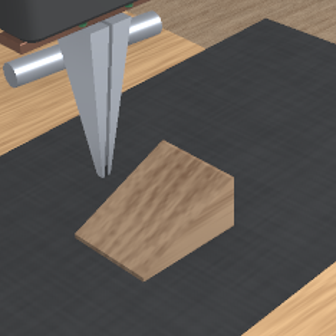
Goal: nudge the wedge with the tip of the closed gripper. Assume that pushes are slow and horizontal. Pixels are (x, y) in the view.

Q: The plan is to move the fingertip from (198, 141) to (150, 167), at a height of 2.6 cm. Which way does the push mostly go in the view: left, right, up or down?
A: left

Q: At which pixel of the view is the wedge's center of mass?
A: (167, 208)

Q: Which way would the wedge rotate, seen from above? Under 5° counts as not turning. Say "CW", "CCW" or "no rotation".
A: CCW
